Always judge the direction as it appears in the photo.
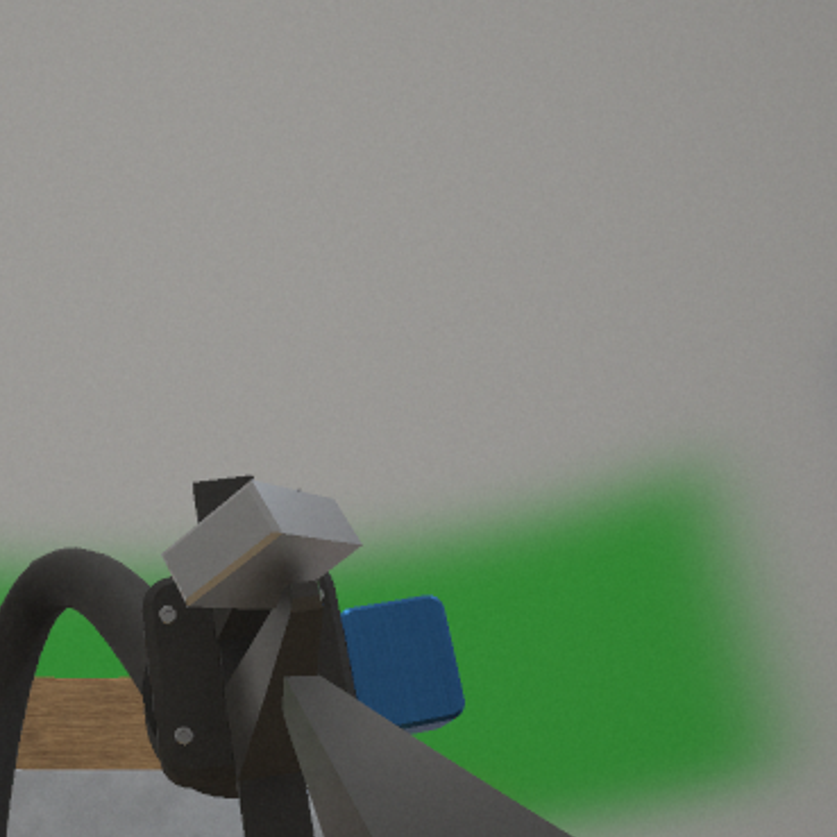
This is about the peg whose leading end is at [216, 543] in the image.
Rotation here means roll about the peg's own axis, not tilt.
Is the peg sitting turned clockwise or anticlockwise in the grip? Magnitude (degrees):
17.4° anticlockwise
